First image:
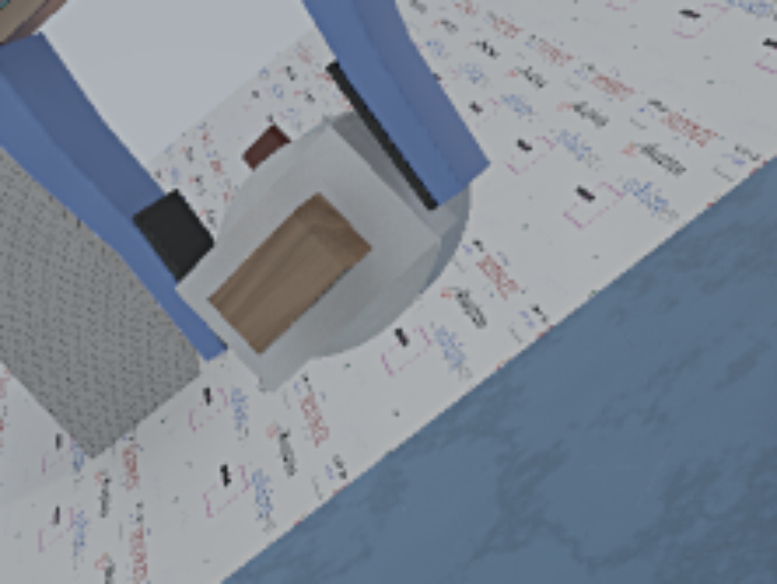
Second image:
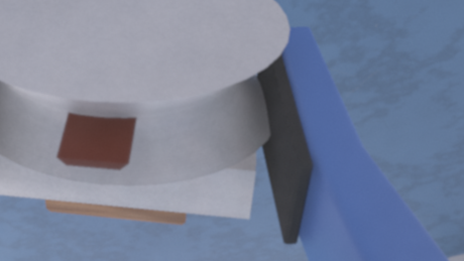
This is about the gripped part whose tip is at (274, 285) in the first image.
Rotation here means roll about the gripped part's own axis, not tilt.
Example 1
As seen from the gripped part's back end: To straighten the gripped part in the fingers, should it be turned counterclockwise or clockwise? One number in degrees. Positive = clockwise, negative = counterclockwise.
-9

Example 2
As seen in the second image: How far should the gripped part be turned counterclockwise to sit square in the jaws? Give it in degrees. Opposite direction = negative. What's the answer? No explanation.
9

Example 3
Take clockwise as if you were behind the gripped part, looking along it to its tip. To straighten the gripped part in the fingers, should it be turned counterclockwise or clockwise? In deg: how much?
counterclockwise, 9°

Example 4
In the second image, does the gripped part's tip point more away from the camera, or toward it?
away
